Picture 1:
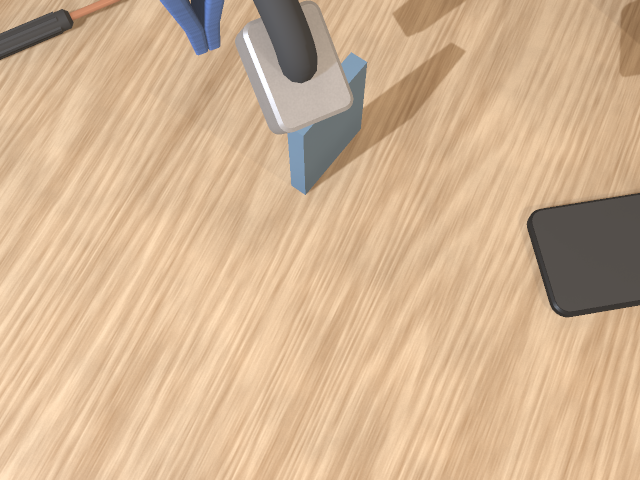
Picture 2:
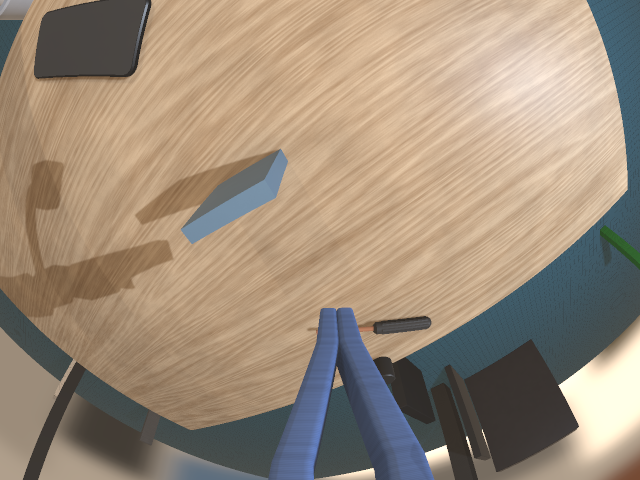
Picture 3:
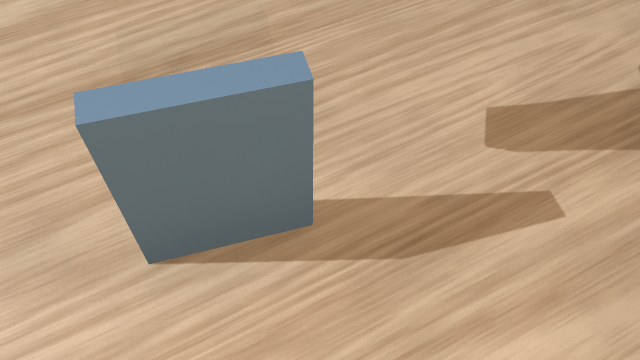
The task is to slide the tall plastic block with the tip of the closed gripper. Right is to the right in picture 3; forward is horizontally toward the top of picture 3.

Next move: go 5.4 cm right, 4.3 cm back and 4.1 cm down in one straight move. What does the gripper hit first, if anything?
Nothing
